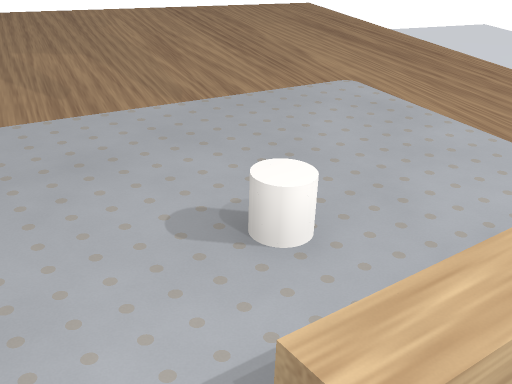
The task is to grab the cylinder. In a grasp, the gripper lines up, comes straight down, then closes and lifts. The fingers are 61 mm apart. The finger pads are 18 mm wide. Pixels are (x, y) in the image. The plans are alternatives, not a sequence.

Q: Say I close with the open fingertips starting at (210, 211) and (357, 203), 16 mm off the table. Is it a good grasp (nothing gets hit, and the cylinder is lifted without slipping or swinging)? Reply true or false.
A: true

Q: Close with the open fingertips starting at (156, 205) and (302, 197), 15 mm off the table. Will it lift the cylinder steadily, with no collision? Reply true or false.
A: false

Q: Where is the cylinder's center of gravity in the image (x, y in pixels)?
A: (282, 201)

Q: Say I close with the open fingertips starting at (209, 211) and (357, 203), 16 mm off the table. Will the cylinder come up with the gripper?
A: Yes.

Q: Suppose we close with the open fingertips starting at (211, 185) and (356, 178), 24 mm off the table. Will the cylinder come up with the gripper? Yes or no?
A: Yes

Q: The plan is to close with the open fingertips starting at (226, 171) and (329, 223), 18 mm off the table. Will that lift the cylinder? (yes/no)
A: yes

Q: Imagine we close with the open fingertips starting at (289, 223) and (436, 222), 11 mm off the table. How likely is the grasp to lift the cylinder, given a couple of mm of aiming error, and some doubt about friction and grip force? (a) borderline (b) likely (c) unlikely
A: c

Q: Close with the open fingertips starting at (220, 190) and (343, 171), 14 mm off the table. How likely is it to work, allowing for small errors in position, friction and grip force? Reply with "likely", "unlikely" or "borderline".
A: unlikely

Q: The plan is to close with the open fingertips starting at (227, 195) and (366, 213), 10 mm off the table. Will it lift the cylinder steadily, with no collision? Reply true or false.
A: true

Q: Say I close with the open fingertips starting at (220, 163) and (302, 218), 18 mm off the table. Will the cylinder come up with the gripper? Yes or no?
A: Yes
